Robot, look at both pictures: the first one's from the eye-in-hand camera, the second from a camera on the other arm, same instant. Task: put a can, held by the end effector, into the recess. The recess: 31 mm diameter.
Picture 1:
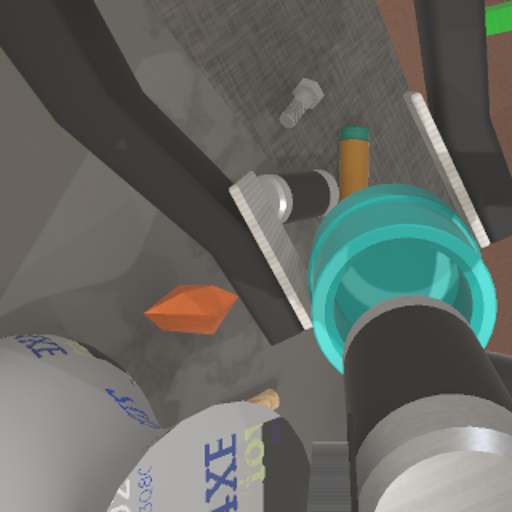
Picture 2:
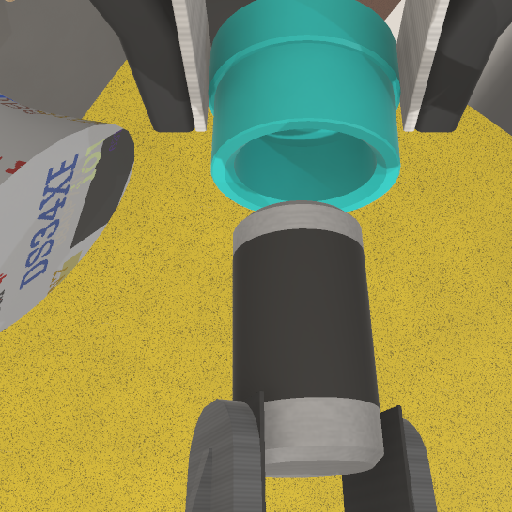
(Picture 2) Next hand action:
Tilt the can's tail end 2 degrees to the left, pivoting on its leading end. Move the can 2.0 mm to the right and 3.4 mm nearer to the camera. Then push it straight in.
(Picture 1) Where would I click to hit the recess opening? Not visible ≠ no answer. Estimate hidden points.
(404, 313)
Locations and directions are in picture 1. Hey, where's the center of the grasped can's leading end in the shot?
(408, 353)
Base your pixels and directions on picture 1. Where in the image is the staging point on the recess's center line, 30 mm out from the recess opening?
(423, 387)
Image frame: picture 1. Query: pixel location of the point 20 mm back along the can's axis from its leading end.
(424, 406)
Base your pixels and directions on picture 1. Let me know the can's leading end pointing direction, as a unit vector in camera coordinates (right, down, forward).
[-0.02, -0.26, 0.97]
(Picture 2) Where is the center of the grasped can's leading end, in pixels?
(296, 227)
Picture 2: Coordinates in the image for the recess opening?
(305, 175)
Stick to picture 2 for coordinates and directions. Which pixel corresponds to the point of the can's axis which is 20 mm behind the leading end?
(301, 315)
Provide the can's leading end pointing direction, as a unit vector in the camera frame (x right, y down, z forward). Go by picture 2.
[-0.04, -0.89, 0.45]
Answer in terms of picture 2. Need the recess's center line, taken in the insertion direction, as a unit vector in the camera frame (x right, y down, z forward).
[0.00, -0.91, 0.42]
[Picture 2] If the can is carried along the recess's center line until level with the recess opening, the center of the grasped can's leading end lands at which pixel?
(296, 183)
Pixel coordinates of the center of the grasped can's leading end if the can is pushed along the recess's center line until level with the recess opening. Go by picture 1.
(403, 329)
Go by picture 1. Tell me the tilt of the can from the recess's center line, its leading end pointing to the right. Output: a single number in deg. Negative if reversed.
-2
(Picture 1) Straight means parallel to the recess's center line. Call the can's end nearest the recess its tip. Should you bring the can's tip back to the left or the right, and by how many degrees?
The right, 2°
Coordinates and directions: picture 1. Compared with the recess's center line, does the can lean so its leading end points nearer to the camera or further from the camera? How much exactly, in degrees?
2 degrees further
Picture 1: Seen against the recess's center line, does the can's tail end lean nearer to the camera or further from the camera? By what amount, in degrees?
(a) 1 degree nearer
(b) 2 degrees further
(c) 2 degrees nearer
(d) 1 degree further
c
